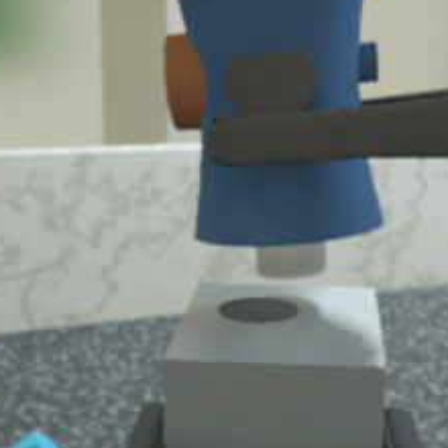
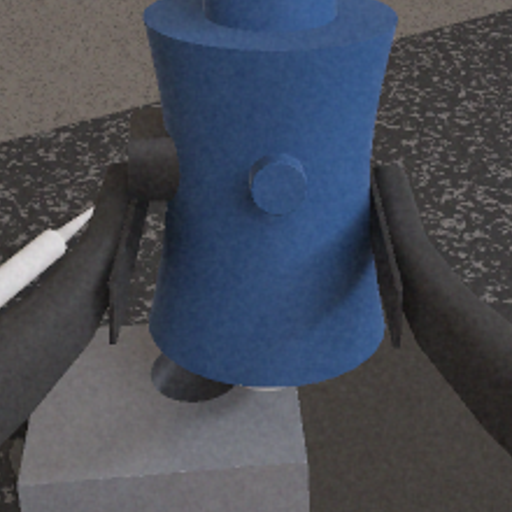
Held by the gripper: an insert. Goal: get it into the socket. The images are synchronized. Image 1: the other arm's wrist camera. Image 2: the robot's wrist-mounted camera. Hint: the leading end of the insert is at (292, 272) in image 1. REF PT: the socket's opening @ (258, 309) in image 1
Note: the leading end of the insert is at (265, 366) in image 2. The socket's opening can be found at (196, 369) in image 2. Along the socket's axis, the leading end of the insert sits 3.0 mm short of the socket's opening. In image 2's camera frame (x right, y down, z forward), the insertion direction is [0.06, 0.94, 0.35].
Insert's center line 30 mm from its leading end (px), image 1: (275, 50)
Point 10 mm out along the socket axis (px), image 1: (259, 235)
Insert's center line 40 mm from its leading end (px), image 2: (269, 23)
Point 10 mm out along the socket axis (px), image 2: (190, 297)
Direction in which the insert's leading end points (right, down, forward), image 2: [-0.01, 0.97, 0.25]
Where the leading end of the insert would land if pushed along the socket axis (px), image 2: (267, 387)
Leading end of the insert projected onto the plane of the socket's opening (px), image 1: (291, 292)
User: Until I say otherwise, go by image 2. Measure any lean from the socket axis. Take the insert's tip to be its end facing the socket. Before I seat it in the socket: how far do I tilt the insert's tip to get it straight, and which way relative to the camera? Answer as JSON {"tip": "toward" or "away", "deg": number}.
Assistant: {"tip": "away", "deg": 6}
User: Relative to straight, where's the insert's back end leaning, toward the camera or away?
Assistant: It's leaning away from the camera.
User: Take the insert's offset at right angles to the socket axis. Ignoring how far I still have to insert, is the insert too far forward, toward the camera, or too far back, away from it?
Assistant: It's too far forward.
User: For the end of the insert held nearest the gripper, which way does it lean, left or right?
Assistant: right
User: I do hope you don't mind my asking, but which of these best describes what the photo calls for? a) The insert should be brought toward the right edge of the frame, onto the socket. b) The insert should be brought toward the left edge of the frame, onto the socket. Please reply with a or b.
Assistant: b
